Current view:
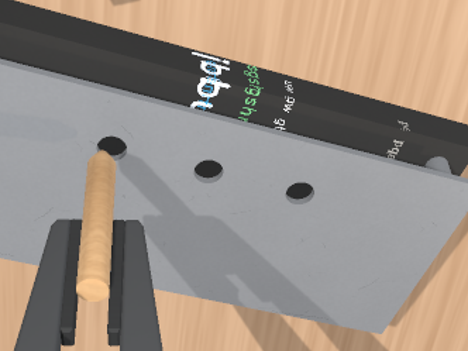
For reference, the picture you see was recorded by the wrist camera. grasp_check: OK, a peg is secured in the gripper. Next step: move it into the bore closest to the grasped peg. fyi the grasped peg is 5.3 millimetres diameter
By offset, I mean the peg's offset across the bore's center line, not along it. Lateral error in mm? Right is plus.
-2 mm

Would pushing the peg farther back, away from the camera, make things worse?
No

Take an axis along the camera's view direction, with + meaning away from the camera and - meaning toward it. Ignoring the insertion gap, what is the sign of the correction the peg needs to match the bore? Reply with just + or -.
+

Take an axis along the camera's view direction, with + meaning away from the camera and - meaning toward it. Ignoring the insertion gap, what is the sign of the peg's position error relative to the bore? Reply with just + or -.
-
